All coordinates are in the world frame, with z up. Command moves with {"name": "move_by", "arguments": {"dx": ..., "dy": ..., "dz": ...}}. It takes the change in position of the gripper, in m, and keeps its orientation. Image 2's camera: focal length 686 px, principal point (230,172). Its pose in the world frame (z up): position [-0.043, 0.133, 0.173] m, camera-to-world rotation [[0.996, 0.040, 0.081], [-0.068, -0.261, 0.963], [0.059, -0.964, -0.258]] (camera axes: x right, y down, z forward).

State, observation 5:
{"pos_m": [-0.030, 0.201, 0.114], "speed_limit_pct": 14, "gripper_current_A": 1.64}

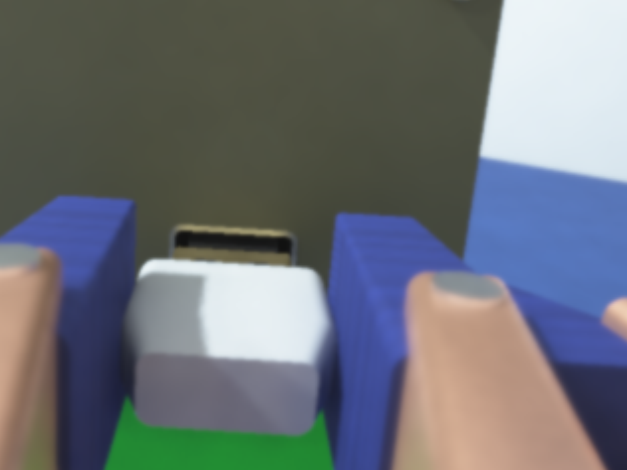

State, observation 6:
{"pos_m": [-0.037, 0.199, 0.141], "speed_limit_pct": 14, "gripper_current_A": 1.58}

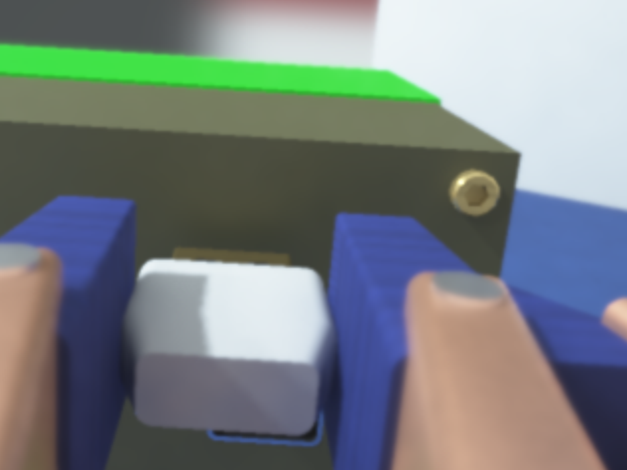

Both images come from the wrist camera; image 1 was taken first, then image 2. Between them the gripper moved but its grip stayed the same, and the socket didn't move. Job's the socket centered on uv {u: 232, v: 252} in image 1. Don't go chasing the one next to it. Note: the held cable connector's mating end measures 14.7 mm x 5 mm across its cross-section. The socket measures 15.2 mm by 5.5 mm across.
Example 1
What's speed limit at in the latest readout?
14%
